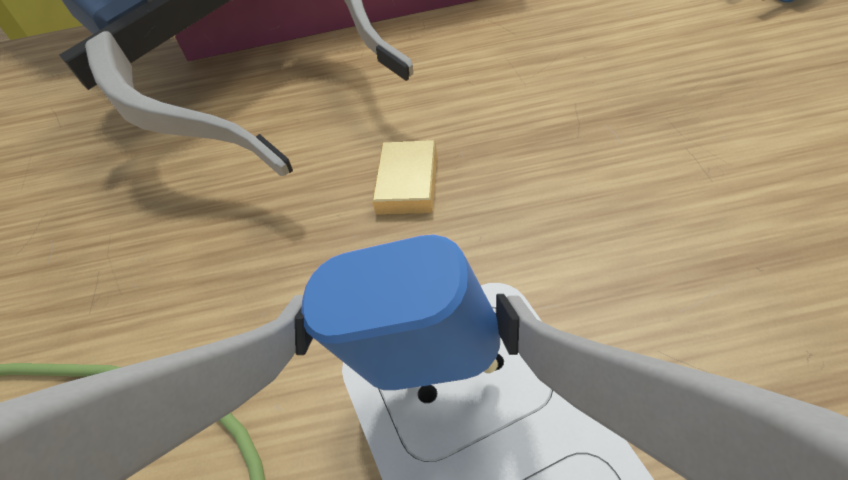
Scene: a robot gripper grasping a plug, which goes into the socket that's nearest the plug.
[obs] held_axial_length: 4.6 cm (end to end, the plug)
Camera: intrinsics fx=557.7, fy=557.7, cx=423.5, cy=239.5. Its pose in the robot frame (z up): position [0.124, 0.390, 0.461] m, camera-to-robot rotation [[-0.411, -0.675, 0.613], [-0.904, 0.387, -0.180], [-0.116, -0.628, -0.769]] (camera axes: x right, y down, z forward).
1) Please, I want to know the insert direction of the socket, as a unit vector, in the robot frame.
[0.00, 0.00, -1.00]
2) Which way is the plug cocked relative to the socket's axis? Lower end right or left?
Right
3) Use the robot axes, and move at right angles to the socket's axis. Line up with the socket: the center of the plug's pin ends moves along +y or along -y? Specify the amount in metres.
-y, 0.002 m
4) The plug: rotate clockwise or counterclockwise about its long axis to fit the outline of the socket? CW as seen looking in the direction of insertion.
Counterclockwise
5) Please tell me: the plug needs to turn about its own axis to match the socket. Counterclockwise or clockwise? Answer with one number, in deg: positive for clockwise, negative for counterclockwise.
-23
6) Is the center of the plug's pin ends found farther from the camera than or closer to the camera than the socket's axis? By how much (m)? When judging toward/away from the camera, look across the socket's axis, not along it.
0.000 m
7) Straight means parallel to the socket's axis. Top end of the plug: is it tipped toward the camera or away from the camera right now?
toward
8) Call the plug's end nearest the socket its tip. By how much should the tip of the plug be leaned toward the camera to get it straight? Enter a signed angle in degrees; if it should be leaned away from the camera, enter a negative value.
4°
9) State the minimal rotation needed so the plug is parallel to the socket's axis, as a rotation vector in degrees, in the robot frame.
[13, 0, 0]
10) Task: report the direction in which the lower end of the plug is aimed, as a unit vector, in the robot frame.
[0.00, -0.23, -0.97]
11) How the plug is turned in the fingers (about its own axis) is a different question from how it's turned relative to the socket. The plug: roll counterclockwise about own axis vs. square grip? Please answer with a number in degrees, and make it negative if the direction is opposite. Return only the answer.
2
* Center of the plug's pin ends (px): (451, 371)
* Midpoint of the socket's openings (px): (461, 377)
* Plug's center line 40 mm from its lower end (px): (392, 300)
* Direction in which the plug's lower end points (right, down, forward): [0.32, 0.52, 0.79]
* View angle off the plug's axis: 26°
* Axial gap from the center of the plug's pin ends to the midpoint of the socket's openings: 0.005 m
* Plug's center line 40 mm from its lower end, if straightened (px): (435, 278)
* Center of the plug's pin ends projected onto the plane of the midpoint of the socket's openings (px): (453, 380)
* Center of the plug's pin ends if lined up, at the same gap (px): (460, 368)
